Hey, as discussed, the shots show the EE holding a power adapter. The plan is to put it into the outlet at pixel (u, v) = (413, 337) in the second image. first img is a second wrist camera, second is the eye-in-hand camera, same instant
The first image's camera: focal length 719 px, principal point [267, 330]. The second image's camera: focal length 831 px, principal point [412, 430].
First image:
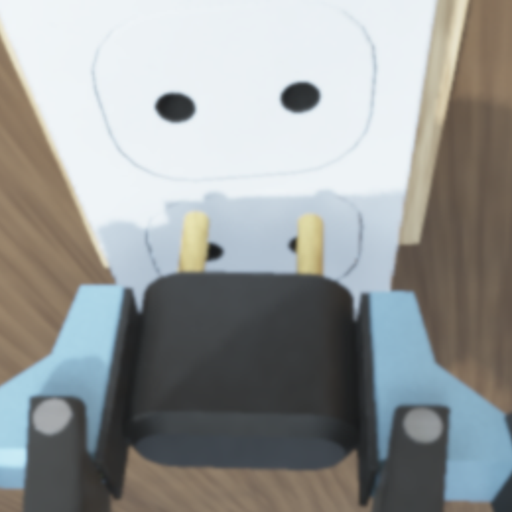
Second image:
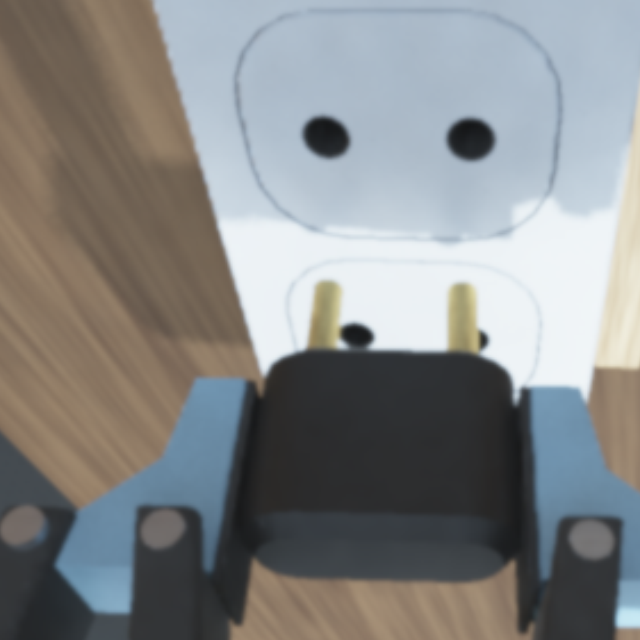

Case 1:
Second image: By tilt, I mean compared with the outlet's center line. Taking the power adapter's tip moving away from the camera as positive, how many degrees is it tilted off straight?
-3.2°
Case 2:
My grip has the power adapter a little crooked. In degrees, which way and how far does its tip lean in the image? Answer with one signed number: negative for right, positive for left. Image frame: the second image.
5.0°
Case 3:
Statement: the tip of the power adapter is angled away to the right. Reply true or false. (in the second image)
false
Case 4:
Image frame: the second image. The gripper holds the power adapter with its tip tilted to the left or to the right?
The tip is tilted to the left.
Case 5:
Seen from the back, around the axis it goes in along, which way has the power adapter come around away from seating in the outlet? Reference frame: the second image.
Clockwise
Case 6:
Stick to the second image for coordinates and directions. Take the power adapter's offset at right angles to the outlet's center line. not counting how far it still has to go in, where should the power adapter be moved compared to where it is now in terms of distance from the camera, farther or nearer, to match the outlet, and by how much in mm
farther, 18 mm
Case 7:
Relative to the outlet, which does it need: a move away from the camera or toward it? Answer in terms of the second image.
away
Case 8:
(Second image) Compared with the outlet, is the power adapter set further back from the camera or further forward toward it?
Further forward
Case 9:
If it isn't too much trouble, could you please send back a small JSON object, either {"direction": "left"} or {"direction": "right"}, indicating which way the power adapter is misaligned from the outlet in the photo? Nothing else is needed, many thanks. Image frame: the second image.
{"direction": "left"}
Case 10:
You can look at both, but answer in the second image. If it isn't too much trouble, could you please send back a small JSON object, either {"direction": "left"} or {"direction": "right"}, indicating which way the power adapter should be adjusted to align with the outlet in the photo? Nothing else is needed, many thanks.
{"direction": "right"}
